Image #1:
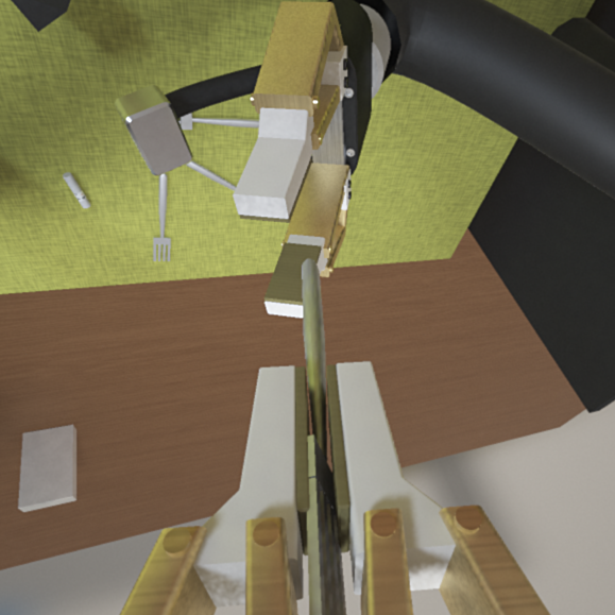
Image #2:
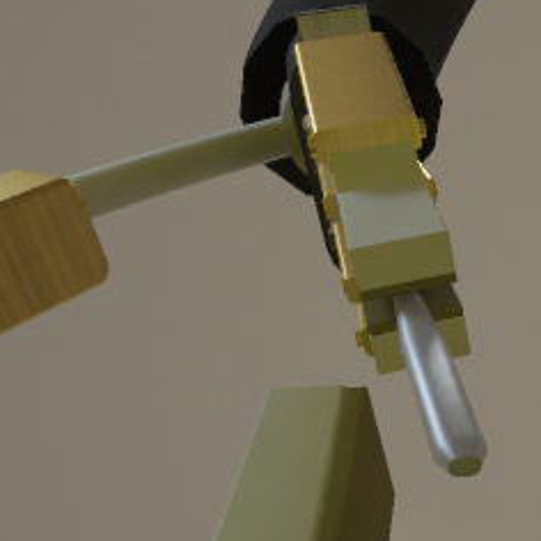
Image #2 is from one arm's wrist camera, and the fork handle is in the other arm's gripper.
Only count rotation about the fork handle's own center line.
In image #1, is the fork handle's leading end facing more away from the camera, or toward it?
Away
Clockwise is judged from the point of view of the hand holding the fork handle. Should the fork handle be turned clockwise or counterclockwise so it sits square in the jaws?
Clockwise
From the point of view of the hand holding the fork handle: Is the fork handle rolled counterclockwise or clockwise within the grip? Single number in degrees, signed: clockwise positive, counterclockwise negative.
-14
